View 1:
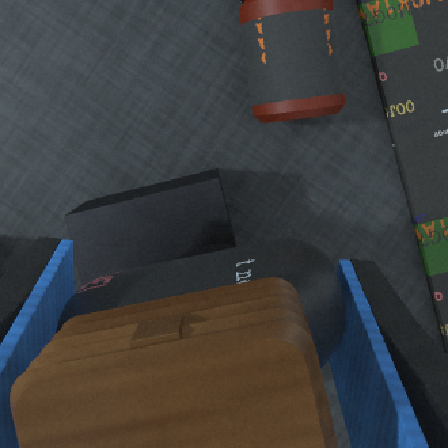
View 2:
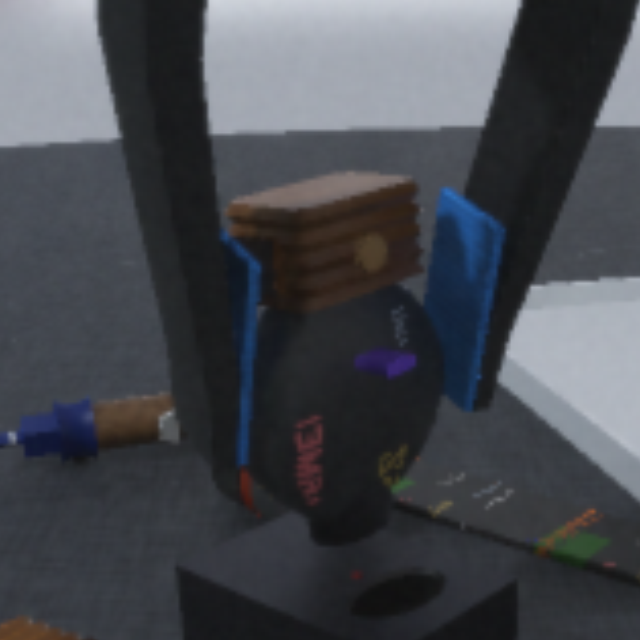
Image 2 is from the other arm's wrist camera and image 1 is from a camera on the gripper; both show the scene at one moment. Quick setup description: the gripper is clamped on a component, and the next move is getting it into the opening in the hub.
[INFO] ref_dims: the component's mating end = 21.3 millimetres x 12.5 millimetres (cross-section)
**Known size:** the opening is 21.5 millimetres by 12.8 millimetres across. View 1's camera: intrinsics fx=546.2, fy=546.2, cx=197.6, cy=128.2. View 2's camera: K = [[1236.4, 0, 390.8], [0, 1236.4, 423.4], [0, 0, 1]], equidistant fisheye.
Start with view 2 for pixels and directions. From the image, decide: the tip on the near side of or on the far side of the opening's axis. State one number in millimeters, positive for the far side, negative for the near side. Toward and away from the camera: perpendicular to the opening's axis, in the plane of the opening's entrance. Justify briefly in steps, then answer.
View 2: tip at (352,526), opening at (396,591)
View 1: tip at (209,270), opening at (184,366)
Let g be the gap along the axis, d the offset away from view 2's camera, and s the offset to the right in view 2
s ≈ -8.3 mm
In view 2 it looks 13.5 mm out along the axis: 0.88 g + 0.47 d + 0.01 s = 13.5
In view 1 it looks -20.8 mm out along the axis: 0.42 g - 0.8 d + 0.42 s = -20.8
Solving: g = 3.0 mm, d = 23.2 mm
=> 23.2

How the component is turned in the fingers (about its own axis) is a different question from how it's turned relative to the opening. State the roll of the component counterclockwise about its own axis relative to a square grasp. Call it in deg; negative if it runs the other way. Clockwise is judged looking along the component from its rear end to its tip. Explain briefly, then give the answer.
Across its tip, its midline runs from (318,545) to (385,509)
Square in the fingers, that would run from (310,540) to (393,513)
So it's rolled about 17° counterclockwise
=> 17

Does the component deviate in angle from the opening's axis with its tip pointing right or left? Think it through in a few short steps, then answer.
Tip at (352,526)
50 mm back along its center line: (331,290)
If it were straight, that would be at (344,288)
The difference has a component of 12.4 px left
At about 5.24 px/mm, that's 12.4 / 5.24 = 2.4 mm
Its rear end leans asin(2.4 / 50) = 3° that way, so its tip points right
=> Right

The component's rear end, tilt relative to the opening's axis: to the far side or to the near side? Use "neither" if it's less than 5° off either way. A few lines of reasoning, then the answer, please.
If it were straight, the component would be seen about 65° from end-on
It's seen about 64° from end-on
Its rear end leans 65 - 64 = 1° to the near side, so its tip points to the far side
=> neither

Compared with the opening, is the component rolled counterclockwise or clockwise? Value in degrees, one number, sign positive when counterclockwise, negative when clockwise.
-1
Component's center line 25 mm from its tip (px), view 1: (202,308)
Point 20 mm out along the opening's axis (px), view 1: (179,411)
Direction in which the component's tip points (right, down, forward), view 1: [0.08, -0.02, 1.00]
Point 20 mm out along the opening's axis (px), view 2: (394,494)
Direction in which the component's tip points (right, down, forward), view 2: [0.07, 0.93, 0.37]
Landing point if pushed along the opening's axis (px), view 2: (353,540)
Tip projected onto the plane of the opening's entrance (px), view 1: (209,267)

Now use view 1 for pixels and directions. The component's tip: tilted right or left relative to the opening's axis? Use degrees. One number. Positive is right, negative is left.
3

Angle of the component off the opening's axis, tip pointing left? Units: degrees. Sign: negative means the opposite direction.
-3
